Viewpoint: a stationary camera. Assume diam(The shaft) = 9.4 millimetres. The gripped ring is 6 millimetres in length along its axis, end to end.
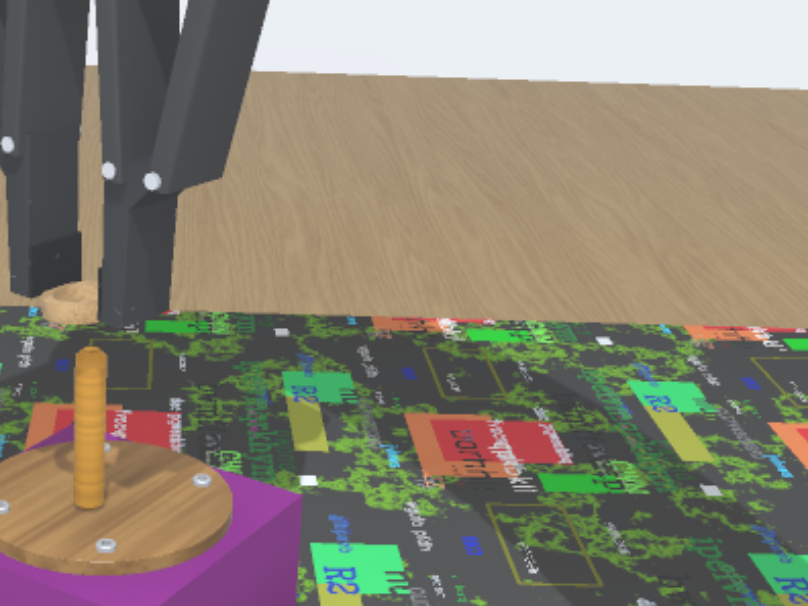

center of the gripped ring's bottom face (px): (88, 311)
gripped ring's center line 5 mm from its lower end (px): (86, 295)
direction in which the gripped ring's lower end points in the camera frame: [0.08, 0.97, 0.23]
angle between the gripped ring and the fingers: 8°
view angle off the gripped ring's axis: 74°
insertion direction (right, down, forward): [-0.04, 0.95, 0.31]
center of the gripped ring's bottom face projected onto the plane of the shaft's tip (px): (87, 351)

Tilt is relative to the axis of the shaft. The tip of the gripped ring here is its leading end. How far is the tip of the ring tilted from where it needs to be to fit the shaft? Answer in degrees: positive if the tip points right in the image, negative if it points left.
+6°

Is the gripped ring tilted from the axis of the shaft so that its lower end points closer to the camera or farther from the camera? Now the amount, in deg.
5° closer

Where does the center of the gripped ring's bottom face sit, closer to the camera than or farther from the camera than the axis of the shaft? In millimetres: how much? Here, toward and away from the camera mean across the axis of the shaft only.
1.2 mm closer
